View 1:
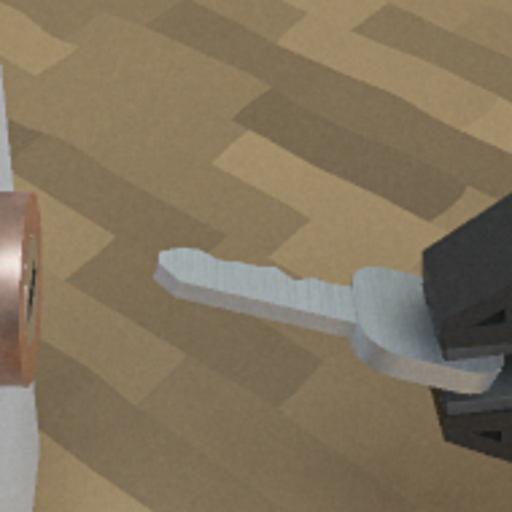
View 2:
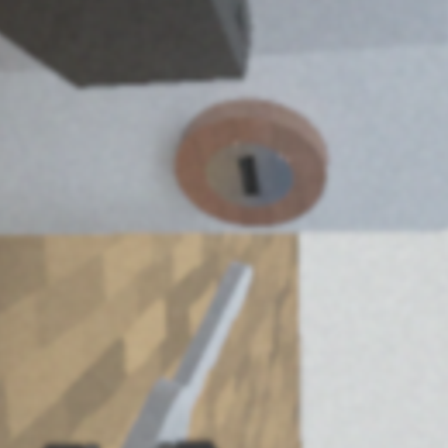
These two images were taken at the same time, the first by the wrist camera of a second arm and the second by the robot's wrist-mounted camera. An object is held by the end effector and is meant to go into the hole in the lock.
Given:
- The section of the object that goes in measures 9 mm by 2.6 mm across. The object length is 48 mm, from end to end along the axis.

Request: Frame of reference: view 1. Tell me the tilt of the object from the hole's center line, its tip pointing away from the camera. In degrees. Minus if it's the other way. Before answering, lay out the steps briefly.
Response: If it were straight, the object would be seen about 90° from end-on
It's seen about 96° from end-on
Its back end leans 96 - 90 = 6° away from the camera, so its tip points towards the camera
=> -6
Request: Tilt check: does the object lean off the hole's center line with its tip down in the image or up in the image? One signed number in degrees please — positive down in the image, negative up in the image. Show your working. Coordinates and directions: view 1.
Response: Tip at (156, 265)
30 mm back along its center line: (368, 315)
If it were straight, that would be at (381, 272)
The difference has a component of 43.9 px down in the image
At about 7.42 px/mm, that's 43.9 / 7.42 = 5.9 mm
Its back end leans asin(5.9 / 30) = 11° that way, so its tip points up in the image
=> -11
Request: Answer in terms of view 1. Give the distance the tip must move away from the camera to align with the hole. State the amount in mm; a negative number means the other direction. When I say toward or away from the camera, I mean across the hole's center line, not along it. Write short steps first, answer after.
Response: View 1: tip at (156, 265), hole at (31, 290)
View 2: tip at (243, 270), hole at (249, 176)
Let g be the gap along the axis, d the offset away from view 1's camera, and s the offset downward in view 1
s ≈ -3.9 mm
In view 1 it looks 16.9 mm out along the axis: 0.99 g + 0.12 d = 16.9
In view 2 it looks 15.1 mm out along the axis: 0.7 g + 0.61 d - 0.37 s = 15.1
Solving: g = 16.7 mm, d = 3.3 mm
=> -3.3
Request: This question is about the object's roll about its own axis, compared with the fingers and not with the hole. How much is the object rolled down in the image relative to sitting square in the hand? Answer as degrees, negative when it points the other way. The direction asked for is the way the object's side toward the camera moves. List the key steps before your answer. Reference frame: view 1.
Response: Across its tip, its midline runs from (154, 272) to (159, 257)
Square in the fingers, that would run from (154, 272) to (159, 257)
So it's rolled about 0°
=> 0
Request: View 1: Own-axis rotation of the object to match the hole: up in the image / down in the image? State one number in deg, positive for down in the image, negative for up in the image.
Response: 11
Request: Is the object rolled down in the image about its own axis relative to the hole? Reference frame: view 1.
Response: no
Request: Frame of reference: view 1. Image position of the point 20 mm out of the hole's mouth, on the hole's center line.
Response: (181, 295)
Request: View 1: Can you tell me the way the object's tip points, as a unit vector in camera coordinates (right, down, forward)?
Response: [-0.97, -0.22, -0.07]
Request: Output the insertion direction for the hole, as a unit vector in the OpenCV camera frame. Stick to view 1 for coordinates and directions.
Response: [-1.00, -0.04, 0.07]
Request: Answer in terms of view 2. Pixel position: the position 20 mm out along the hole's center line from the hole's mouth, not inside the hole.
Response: (234, 265)
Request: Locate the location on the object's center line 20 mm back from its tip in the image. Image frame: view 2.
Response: (197, 364)
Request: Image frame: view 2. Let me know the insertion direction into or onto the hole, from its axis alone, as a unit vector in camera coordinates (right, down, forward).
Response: [0.19, -0.77, 0.61]
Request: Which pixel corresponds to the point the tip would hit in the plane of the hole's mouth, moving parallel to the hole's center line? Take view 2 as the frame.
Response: (254, 197)
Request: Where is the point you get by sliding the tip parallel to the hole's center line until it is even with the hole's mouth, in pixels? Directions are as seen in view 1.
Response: (35, 261)
